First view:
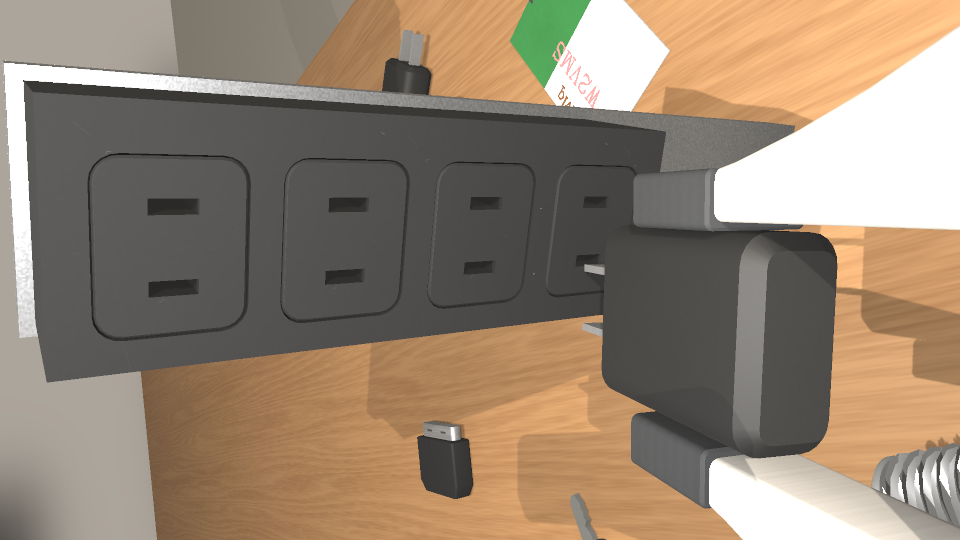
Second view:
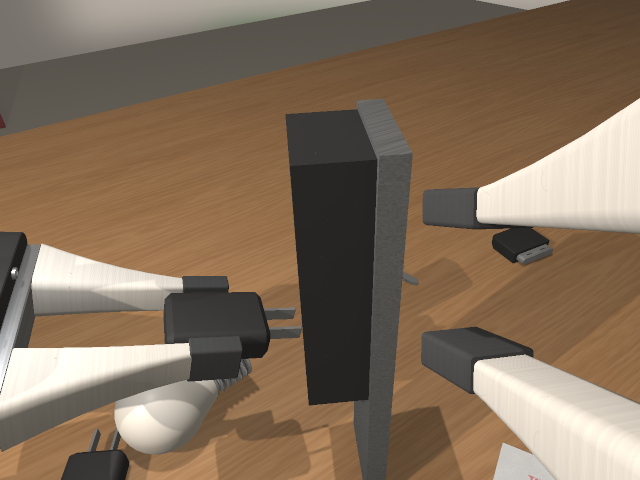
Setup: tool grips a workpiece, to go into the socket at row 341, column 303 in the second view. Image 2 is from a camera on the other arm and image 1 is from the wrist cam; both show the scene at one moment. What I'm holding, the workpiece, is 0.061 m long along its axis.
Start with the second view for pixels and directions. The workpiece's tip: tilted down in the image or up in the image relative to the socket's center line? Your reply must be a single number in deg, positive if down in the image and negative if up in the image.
3
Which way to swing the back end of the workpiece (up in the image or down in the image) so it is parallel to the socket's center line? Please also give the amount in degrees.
down, 3°
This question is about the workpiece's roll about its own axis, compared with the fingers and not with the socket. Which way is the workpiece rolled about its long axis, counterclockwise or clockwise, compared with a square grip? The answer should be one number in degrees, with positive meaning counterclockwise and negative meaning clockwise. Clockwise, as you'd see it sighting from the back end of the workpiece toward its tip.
-2
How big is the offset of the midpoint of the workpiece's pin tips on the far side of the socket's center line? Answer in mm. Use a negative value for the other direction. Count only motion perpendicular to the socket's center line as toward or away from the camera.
10.9
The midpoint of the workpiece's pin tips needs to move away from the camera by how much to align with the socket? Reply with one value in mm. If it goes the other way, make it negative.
-10.9
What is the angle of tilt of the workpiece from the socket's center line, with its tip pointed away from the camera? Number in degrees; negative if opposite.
19
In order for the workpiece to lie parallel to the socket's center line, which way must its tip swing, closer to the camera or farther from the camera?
closer
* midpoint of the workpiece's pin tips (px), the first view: [595, 296]
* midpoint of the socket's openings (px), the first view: [592, 231]
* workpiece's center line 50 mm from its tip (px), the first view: [745, 335]
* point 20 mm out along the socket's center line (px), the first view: [661, 254]
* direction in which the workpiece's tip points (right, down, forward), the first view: [-0.31, -0.07, 0.95]
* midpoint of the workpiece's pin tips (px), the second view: [297, 322]
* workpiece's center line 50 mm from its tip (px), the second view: [191, 326]
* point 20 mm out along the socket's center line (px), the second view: [259, 345]
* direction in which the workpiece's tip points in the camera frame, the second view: [0.93, 0.02, 0.36]
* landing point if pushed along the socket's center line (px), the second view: [301, 322]
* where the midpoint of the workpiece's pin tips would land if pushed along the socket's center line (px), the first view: [589, 293]
